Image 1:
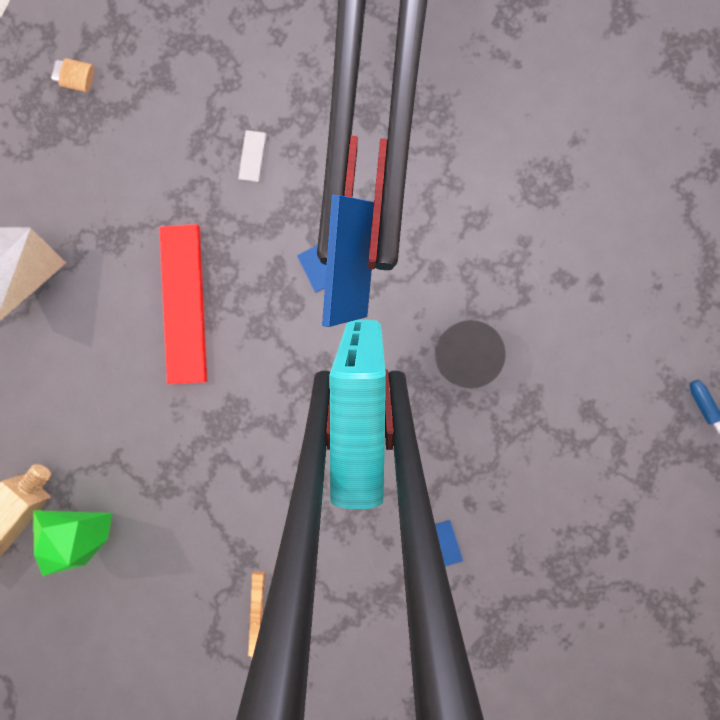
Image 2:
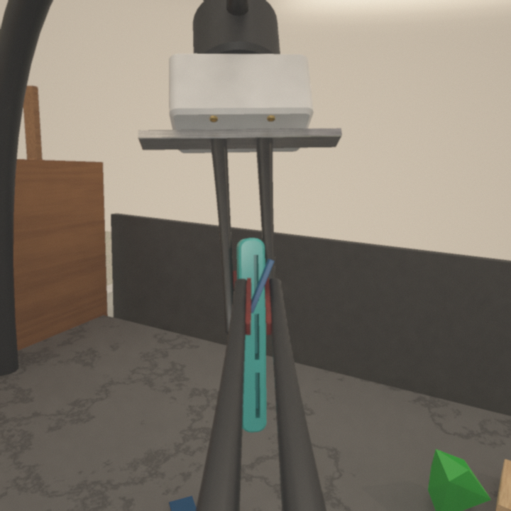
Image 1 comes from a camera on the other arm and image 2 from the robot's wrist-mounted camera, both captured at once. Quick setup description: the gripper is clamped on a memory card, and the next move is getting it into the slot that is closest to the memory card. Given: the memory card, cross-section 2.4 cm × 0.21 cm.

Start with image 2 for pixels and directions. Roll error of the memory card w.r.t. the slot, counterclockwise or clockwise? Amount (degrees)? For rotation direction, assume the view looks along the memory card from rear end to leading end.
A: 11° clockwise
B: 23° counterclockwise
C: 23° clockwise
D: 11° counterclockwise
C
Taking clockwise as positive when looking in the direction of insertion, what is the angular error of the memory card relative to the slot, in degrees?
23°
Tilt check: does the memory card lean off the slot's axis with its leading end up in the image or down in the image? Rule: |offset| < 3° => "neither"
neither
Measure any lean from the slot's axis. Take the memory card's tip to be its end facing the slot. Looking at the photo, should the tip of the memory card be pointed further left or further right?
It should be pointed further left.
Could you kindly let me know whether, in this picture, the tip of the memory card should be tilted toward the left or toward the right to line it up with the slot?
The tip should be tilted toward the left.
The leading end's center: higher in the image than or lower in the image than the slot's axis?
Lower
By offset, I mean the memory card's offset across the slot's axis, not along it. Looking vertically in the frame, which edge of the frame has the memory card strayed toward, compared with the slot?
The bottom edge
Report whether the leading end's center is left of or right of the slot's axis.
Right
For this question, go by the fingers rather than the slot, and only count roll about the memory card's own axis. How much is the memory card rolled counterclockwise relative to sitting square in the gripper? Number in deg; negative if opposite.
-23
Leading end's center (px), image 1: x=346, y=321
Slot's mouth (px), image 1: x=351, y=357
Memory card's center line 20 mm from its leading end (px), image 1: x=352, y=246
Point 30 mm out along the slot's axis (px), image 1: x=351, y=244
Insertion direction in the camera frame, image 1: [-0.01, 0.98, 0.19]
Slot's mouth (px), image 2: x=256, y=277
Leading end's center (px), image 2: x=260, y=281
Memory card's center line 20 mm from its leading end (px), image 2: x=261, y=284
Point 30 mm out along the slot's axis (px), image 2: x=261, y=283
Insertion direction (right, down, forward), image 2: [-0.08, -0.03, 1.00]
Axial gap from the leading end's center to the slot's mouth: 9.6 mm
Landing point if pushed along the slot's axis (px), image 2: x=259, y=279
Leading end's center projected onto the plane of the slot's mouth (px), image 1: x=346, y=356
